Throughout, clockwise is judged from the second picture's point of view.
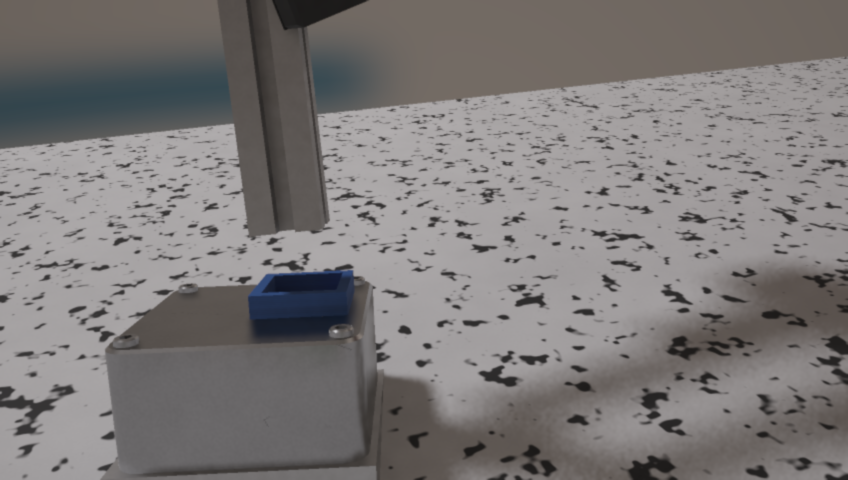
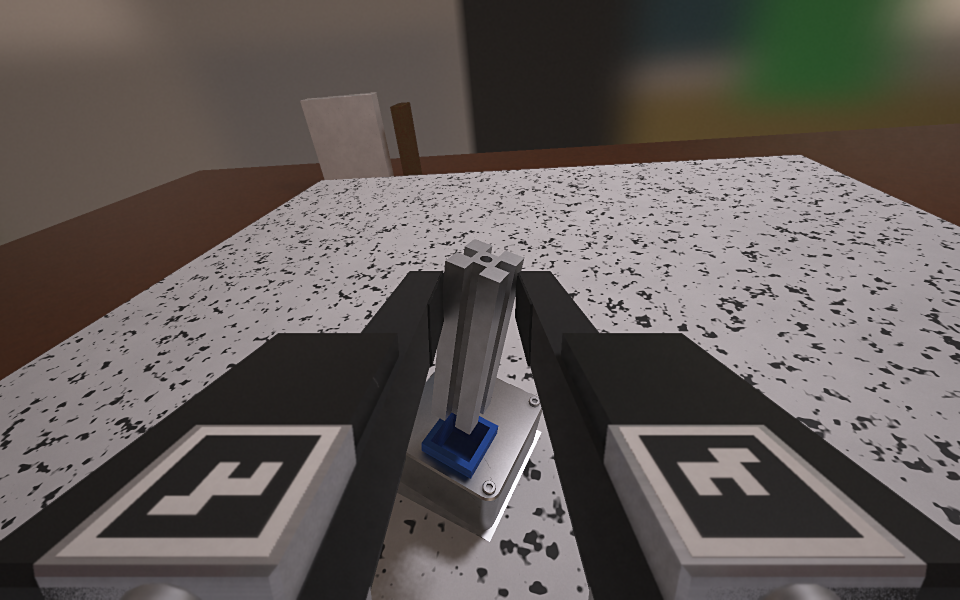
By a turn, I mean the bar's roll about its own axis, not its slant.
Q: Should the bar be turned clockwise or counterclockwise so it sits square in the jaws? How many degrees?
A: counterclockwise, 28 deg
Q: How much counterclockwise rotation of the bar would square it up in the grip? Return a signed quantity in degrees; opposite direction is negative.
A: 28
